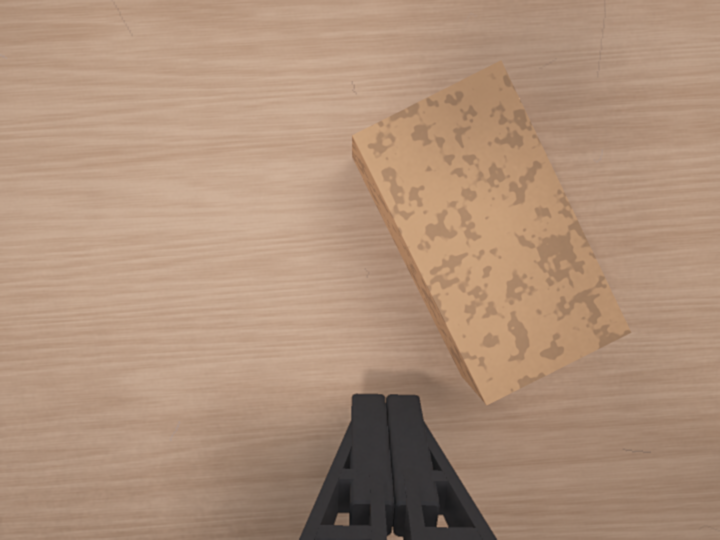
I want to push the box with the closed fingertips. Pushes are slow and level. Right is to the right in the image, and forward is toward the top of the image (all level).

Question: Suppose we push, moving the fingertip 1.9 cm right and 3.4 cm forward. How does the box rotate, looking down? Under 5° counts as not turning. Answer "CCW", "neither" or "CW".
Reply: CCW
